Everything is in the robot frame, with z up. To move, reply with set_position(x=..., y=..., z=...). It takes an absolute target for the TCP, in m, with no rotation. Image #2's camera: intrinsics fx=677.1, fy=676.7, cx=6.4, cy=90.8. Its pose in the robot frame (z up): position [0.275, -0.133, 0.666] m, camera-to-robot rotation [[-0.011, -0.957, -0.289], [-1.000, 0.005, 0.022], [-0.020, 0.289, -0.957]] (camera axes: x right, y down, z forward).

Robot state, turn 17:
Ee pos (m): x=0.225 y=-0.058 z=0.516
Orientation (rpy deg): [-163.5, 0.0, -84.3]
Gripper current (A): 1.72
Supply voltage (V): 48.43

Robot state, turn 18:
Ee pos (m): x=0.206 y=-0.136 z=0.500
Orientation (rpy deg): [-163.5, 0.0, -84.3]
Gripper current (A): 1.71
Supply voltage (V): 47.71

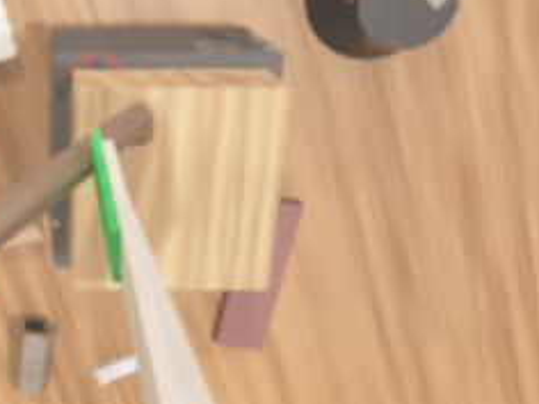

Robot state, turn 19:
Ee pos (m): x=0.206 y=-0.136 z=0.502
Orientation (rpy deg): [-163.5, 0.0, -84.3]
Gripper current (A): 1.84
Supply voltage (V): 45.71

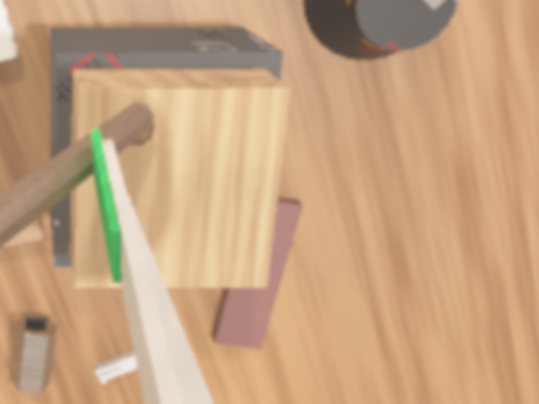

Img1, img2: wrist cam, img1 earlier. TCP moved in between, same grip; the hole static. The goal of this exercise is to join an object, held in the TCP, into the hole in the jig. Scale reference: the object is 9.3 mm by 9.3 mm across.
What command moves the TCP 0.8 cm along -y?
set_position(x=0.206, y=-0.144, z=0.502)
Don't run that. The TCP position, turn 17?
x=0.225 y=-0.058 z=0.516
